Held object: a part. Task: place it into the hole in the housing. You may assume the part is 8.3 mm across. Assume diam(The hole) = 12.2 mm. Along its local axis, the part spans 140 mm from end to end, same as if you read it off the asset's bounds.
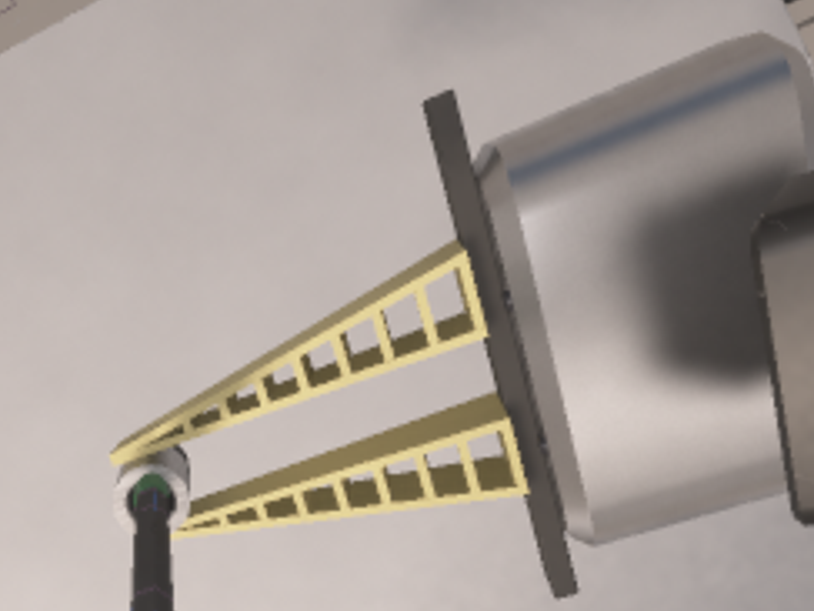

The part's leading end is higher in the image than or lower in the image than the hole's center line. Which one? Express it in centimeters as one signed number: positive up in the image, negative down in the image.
0.5

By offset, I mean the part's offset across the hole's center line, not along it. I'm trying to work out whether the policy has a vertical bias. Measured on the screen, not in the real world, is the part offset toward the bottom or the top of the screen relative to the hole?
Top

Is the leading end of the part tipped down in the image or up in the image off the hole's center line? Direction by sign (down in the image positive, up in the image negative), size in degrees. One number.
0.0

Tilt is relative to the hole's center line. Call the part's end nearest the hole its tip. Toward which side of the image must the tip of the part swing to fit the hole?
Right

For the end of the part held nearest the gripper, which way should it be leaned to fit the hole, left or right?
left
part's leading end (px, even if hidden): (151, 488)
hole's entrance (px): (151, 503)
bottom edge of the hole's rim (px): (151, 525)
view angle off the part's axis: 14.2°
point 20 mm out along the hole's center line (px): (148, 524)

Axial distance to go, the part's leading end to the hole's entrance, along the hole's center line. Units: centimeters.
Unclear at this size: probably 0 to 1.4 cm. A closer look would help.
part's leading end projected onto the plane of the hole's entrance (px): (152, 483)
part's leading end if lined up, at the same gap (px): (150, 507)
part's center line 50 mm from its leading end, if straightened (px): (143, 547)
